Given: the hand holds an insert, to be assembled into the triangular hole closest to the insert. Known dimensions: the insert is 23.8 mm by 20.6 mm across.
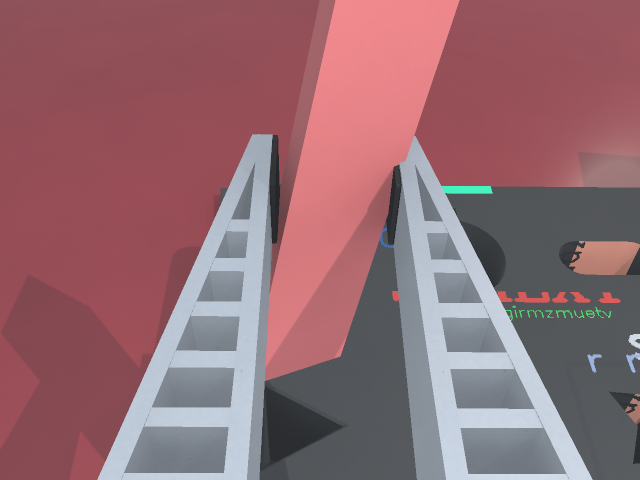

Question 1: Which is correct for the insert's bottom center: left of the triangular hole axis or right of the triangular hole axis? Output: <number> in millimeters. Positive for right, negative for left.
-1.4
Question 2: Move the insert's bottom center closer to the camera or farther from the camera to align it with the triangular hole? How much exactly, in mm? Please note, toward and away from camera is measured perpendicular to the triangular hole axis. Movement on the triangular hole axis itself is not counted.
1.8 mm closer
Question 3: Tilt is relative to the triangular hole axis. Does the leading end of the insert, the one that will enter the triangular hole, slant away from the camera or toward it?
toward
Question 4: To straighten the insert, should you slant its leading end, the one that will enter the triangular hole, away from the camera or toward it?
away
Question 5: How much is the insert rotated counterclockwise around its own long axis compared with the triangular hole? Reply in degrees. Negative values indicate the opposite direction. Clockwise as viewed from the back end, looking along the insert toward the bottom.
0
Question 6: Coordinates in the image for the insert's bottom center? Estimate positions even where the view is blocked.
(281, 351)
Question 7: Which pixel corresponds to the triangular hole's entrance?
(289, 425)
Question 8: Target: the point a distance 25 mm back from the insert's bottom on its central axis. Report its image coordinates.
(301, 271)
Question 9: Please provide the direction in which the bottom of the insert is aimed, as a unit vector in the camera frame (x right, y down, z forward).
[-0.20, 0.77, 0.61]
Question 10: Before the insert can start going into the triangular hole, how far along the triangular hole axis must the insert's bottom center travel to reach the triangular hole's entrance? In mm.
29.9 mm
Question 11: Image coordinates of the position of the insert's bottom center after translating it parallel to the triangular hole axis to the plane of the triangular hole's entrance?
(283, 418)
